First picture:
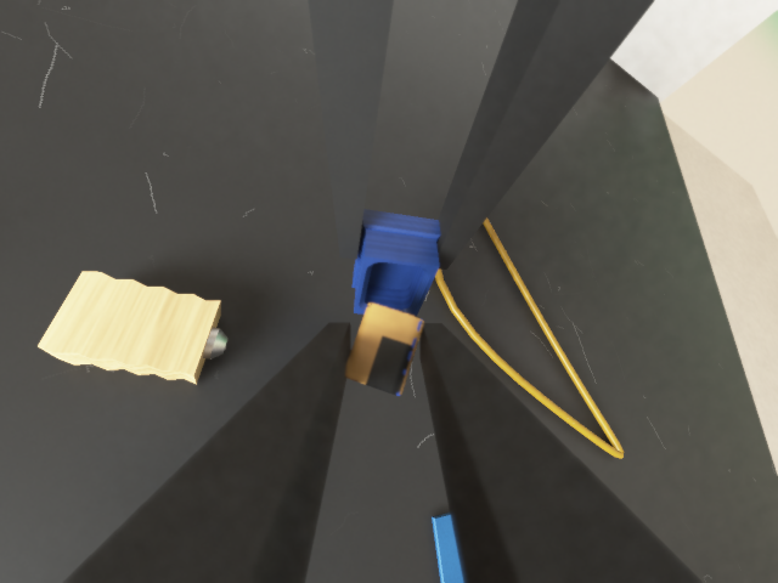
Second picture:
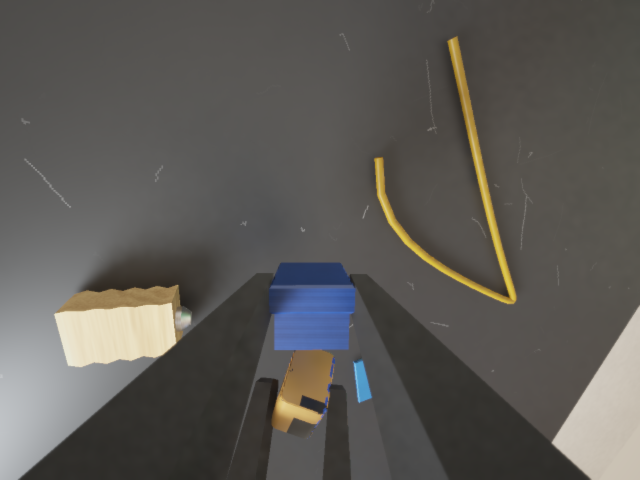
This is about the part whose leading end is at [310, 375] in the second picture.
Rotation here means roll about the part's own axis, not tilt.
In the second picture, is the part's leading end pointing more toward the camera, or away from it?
Toward

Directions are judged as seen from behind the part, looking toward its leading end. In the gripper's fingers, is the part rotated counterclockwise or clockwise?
Counterclockwise

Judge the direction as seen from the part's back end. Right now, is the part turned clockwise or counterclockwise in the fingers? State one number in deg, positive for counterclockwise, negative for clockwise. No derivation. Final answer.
4

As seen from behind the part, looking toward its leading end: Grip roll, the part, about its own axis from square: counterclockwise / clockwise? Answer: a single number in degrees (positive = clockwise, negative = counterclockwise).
-4
